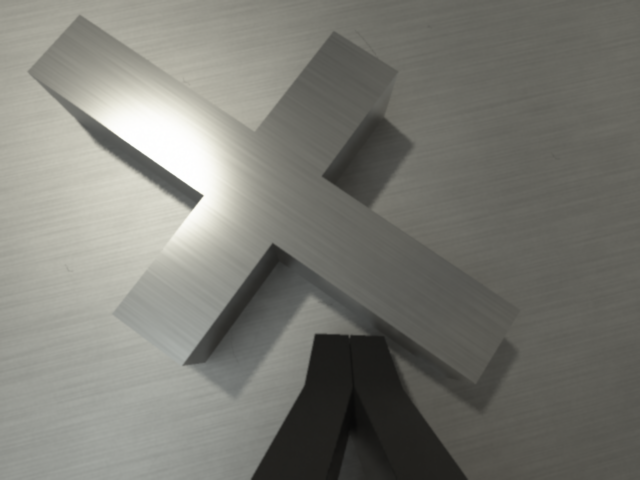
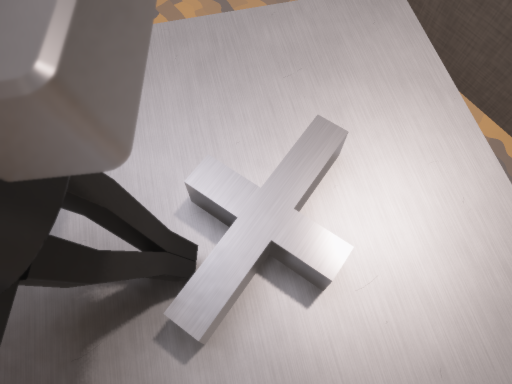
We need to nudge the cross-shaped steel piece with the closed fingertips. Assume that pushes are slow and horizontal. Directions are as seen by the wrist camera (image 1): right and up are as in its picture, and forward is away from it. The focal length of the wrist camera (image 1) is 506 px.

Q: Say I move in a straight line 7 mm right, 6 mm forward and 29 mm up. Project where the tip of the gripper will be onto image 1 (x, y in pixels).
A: [372, 250]

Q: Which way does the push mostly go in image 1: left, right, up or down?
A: up

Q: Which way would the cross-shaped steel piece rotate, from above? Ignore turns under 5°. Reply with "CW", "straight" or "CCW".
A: CCW
